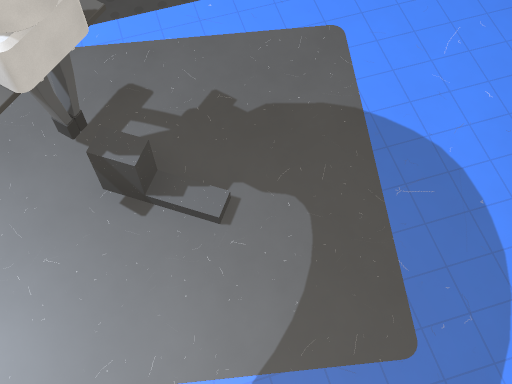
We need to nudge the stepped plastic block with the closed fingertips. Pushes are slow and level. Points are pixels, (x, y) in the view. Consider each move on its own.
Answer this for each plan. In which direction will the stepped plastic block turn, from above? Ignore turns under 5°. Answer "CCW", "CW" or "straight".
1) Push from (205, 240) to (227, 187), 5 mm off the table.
CCW
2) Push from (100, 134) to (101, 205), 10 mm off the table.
CCW
